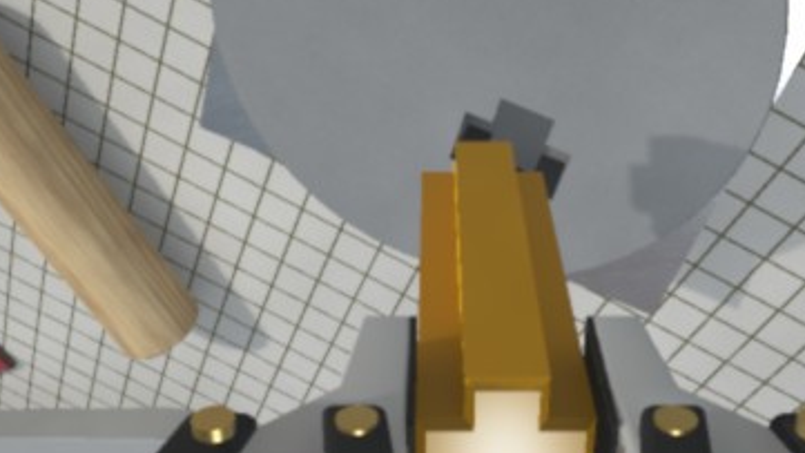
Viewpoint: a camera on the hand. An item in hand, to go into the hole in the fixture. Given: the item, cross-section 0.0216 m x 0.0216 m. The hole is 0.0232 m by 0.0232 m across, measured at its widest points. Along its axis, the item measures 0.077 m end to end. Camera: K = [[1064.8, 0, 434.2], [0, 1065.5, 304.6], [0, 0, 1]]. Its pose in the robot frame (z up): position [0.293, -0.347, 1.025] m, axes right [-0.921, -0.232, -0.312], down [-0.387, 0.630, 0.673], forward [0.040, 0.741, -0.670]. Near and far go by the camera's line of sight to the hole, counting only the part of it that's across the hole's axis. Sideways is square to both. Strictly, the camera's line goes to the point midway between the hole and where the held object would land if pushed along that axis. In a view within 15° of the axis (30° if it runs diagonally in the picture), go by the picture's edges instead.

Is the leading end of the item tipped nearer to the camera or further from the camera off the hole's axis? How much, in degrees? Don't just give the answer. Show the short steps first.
Leading end at (481, 194)
50 mm back along its center line: (494, 339)
If it were straight, that would be at (399, 363)
The difference has a component of 52.3 px nearer to the camera
At about 5.18 px/mm, that's 52.3 / 5.18 = 10.1 mm
Its back end leans asin(10.1 / 50) = 12° that way, so its leading end points further from the camera
So: further, 12 deg
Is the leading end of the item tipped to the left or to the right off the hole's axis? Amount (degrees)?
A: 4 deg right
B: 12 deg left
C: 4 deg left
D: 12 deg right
B
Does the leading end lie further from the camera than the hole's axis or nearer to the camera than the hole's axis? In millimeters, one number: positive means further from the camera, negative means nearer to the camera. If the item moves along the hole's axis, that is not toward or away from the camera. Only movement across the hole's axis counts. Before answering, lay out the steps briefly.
Leading end at (481, 194), hole at (509, 156)
Gap along the axis ≈ 26.6 mm
Pushed straight in, it lands at (512, 129)
Its miss has a component of 26.2 px nearer to the camera
Scale that way ≈ 4.3 px/mm
Offset = 26.2 / 4.3 = 6.1 mm
So: -6.1
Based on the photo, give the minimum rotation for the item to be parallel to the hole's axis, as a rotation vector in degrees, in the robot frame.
[-11, 13, 2]
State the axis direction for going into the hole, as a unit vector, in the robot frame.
[0.00, 0.15, -0.99]
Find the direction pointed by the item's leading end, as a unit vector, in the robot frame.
[0.23, 0.32, -0.92]
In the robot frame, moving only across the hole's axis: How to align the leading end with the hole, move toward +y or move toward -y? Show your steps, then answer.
Move to the right ≈ 1.8 mm, along [-1.00, 0.06, 0.01]
Move further from the camera ≈ 6.1 mm, along [0.06, 0.99, 0.15]
y: 1.8 × 0.06 + 6.1 × 0.99 = 6.1 mm
So: +y
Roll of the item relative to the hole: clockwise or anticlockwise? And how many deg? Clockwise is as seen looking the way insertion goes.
anticlockwise, 18 deg
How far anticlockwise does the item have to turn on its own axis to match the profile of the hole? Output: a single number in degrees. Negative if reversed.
-18
